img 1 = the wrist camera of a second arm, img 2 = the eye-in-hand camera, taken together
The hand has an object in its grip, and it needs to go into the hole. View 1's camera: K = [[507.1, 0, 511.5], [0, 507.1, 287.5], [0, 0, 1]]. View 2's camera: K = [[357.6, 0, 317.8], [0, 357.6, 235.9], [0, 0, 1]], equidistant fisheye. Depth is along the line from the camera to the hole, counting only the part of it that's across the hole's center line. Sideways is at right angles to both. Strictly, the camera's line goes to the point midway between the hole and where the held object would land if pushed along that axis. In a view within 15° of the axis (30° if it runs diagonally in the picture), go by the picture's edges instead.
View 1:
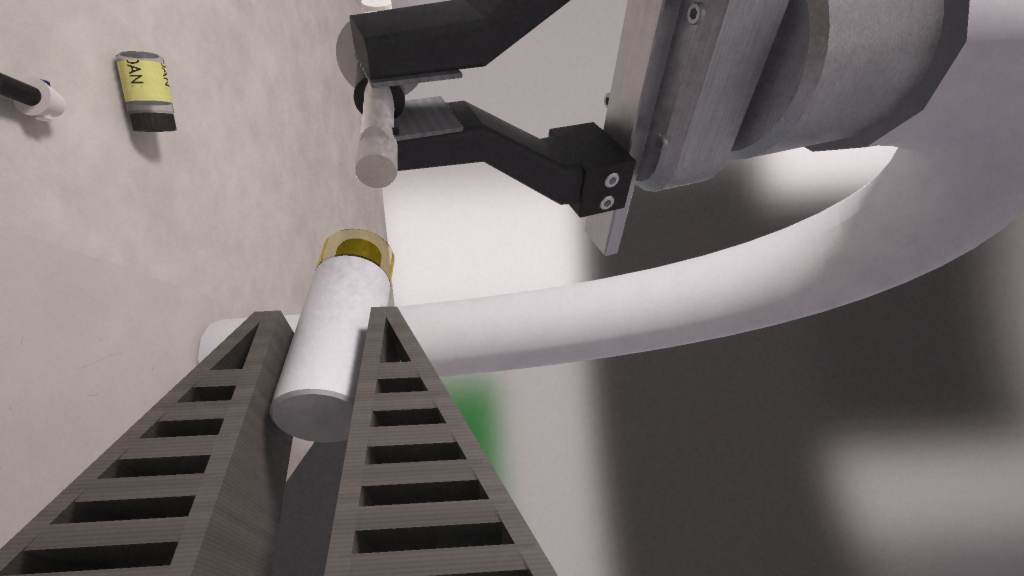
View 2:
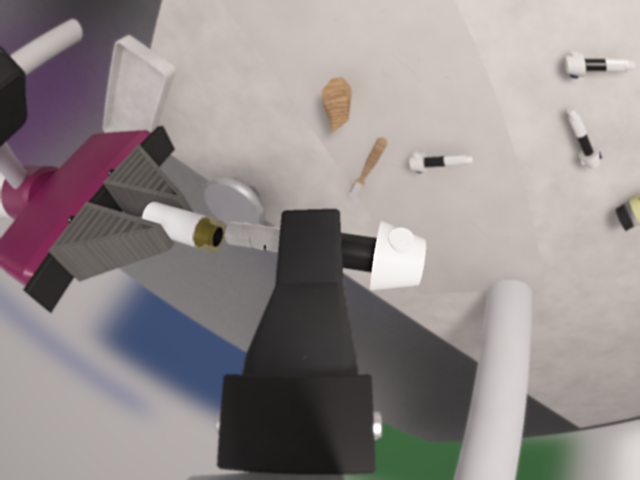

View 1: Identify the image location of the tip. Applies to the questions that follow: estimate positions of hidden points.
[376, 171]
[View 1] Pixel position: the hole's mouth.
[359, 255]
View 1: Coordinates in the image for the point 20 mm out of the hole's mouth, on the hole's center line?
[373, 198]
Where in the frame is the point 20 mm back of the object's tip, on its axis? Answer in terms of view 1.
[378, 120]
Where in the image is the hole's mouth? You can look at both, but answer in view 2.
[217, 236]
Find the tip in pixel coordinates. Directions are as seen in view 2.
[230, 232]
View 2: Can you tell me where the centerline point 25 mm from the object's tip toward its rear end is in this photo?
[295, 243]
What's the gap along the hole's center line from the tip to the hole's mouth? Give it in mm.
11 mm
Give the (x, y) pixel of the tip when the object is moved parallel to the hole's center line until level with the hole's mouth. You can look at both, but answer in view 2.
[205, 225]
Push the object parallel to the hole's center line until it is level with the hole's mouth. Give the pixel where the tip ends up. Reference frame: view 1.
[368, 203]
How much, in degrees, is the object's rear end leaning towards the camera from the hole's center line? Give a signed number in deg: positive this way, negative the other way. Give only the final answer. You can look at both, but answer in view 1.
+1
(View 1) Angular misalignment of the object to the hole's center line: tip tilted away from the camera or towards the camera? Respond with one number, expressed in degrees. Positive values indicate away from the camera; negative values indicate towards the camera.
+1
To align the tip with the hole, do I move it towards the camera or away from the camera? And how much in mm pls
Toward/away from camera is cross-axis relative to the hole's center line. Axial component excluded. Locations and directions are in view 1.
13 mm away
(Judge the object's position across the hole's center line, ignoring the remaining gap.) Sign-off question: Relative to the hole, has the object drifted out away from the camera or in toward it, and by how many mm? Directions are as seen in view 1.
In toward the camera, 13 mm
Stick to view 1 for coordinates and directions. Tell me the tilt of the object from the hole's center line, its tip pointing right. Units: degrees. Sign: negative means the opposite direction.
+6
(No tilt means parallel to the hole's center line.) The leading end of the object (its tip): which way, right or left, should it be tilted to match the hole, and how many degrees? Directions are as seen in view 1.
Left, 6°
